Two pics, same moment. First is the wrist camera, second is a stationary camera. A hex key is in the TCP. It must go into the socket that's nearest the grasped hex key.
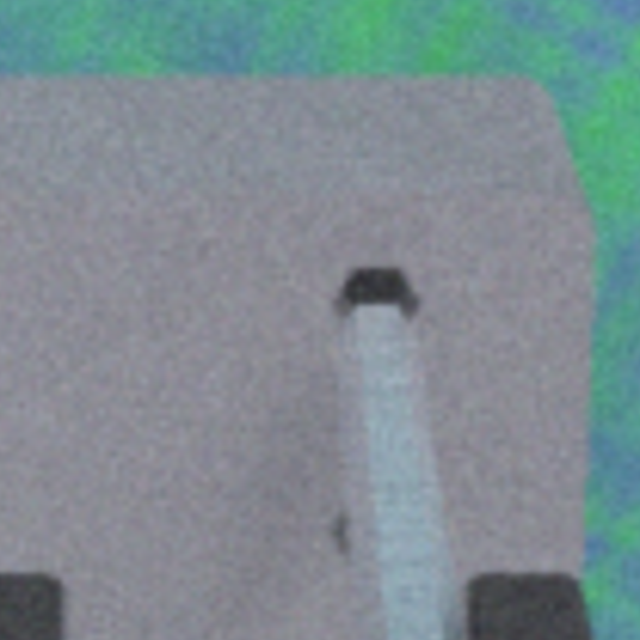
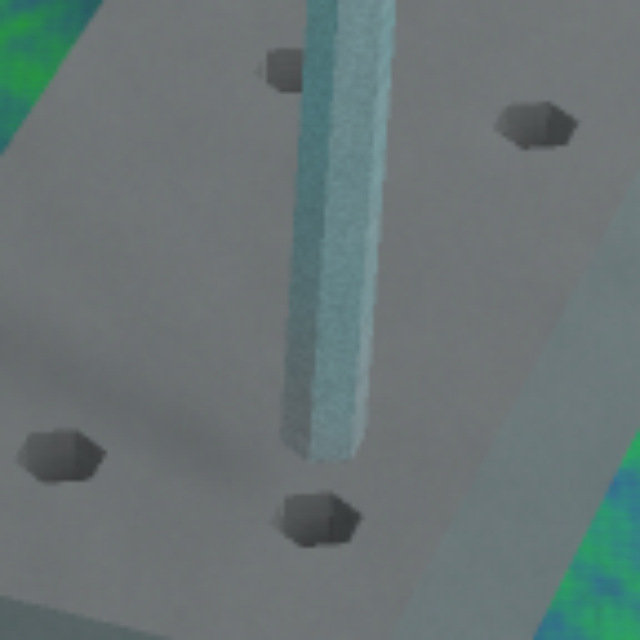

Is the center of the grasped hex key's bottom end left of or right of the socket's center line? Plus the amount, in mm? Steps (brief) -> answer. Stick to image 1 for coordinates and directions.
Leading end at (376, 336), socket at (376, 303)
Gap along the axis ≈ 5.9 mm
Pushed straight in, it lands at (372, 303)
Its miss has a component of 3.3 px left
Scale that way ≈ 15.11 px/mm
Offset = 3.3 / 15.11 = 0.2 mm
Answer: Left, 0.2 mm
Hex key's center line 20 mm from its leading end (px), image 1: (390, 465)
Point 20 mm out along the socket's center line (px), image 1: (389, 424)
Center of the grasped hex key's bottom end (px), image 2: (322, 442)
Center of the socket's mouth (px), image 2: (316, 519)
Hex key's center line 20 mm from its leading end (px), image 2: (340, 175)
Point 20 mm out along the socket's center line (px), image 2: (333, 258)
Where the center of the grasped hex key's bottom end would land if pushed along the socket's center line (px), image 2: (317, 517)
